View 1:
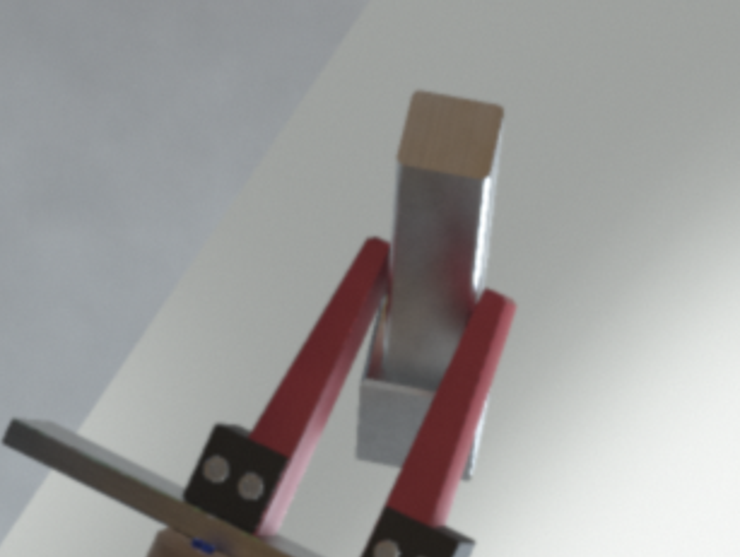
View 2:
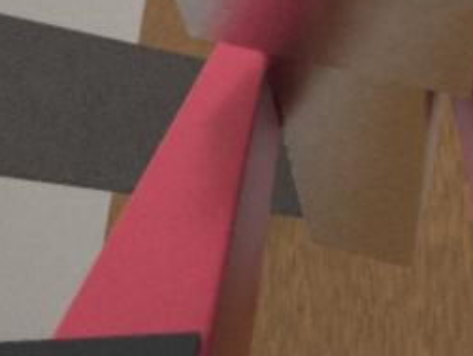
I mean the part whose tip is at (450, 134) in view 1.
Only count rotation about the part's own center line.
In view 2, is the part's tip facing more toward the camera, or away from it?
Away

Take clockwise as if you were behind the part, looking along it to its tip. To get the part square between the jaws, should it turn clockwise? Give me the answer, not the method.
No

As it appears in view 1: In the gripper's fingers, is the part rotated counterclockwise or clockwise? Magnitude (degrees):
Counterclockwise, 17°
